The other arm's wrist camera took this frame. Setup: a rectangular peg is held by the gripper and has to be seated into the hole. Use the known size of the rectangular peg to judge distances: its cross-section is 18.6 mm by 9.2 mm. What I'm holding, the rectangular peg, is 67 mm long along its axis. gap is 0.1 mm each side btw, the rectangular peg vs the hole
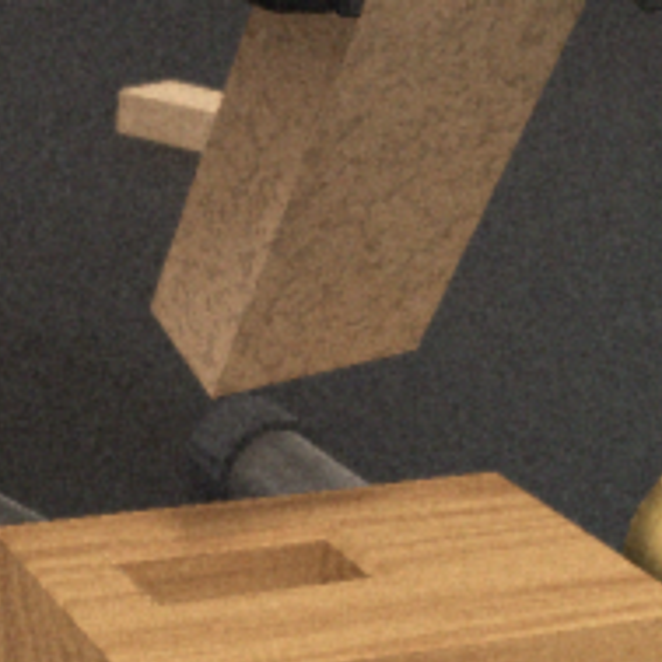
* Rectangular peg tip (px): (285, 329)
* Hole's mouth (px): (247, 562)
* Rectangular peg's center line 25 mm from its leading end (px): (402, 45)
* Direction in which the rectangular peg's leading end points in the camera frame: [-0.25, 0.54, 0.81]
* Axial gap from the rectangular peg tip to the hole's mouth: 19.2 mm
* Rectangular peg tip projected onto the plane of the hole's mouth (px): (264, 569)
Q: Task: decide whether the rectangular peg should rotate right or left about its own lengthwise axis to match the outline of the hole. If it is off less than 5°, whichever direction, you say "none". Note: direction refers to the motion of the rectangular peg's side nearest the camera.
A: Left
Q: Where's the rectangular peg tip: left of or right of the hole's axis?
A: Right
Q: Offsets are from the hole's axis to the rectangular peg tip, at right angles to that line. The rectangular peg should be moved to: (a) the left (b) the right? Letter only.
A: a
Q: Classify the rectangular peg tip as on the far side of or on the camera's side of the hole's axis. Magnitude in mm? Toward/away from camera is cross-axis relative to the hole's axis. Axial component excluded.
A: Camera's side, 1.1 mm
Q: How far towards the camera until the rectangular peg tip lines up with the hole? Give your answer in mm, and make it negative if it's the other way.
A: -1.1
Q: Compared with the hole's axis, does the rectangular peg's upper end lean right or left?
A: Right
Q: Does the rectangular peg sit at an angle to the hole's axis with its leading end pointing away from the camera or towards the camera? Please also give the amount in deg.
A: Away, 25°
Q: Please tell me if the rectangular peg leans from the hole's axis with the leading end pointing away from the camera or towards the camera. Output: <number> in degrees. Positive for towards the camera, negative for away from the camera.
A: -25
